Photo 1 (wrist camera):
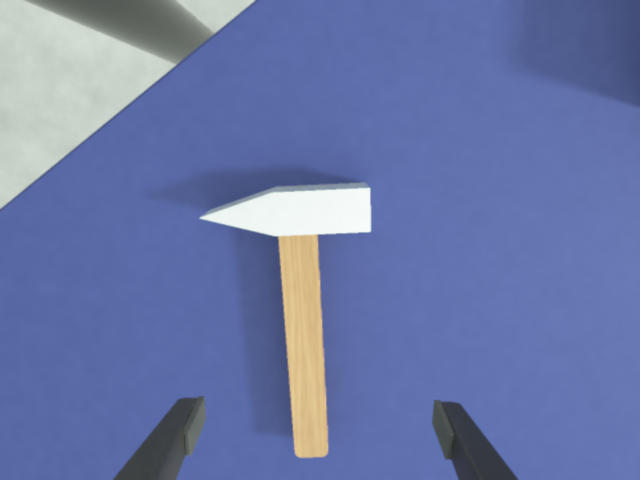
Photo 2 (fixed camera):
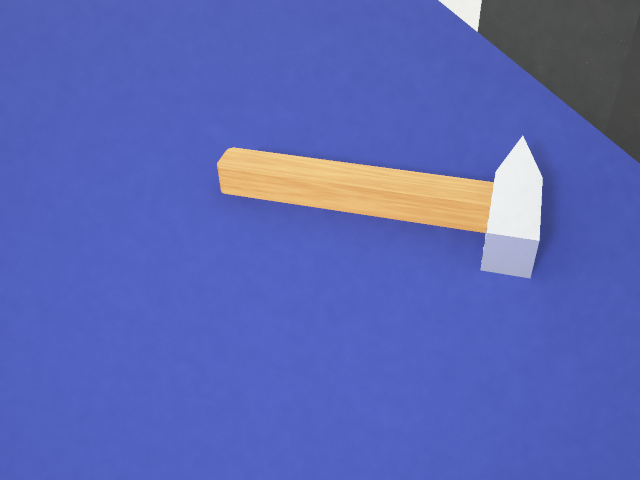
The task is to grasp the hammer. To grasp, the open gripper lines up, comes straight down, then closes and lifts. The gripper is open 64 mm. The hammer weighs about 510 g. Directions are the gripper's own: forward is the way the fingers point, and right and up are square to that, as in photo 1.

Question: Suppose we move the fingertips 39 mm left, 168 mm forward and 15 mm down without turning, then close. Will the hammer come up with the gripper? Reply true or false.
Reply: false
